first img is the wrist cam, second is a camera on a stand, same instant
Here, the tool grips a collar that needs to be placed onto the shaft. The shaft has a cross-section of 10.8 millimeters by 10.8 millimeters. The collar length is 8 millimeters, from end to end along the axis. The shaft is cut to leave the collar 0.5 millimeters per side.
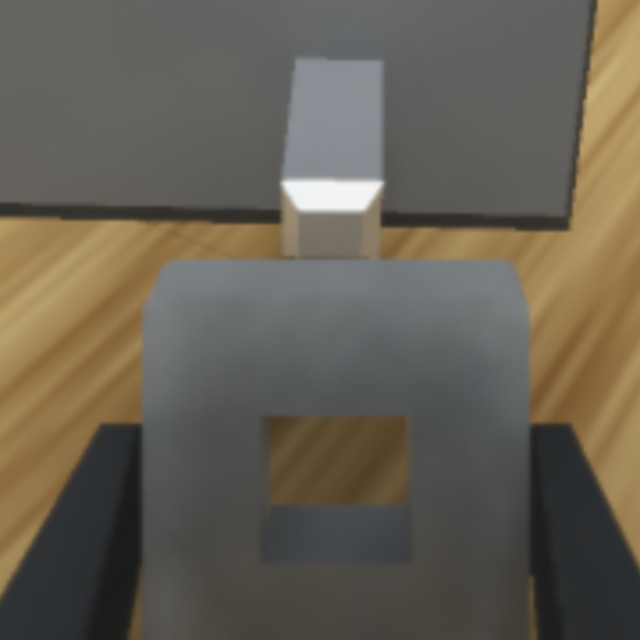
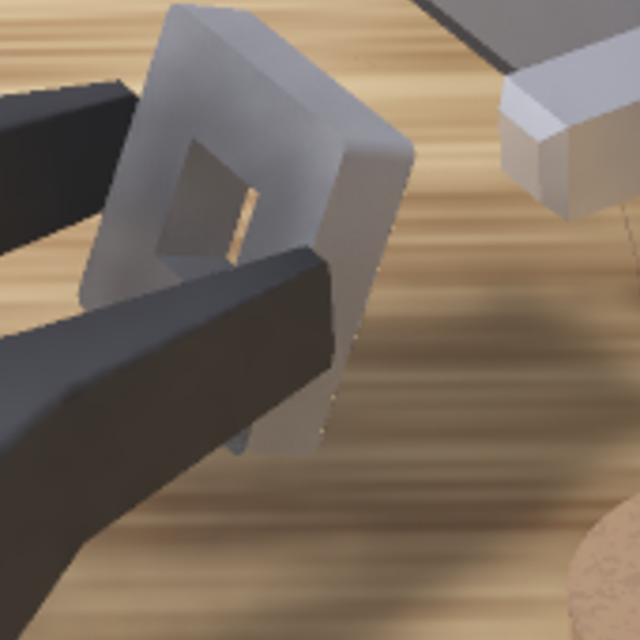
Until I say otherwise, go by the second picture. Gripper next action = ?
Swing the collar's rear end 19° down in the image and 15° farther from the camera, pivoting on its leading end. Shift the collar 1.4 mm down in the image and 3.4 mm farther from the camera. Then slide it straight on.
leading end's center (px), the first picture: (338, 437)
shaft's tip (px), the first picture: (330, 233)
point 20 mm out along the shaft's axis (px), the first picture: (321, 390)
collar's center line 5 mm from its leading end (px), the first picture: (337, 468)
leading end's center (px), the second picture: (278, 229)
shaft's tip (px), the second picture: (519, 155)
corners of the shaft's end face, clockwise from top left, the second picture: (499, 109), (538, 141), (539, 202), (500, 169)
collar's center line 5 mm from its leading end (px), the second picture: (233, 226)
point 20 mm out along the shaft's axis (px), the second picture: (339, 222)
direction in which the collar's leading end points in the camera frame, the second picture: [0.78, 0.11, 0.61]
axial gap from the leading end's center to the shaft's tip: 27.4 mm
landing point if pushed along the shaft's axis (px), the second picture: (529, 135)
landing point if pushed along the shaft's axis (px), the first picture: (348, 211)
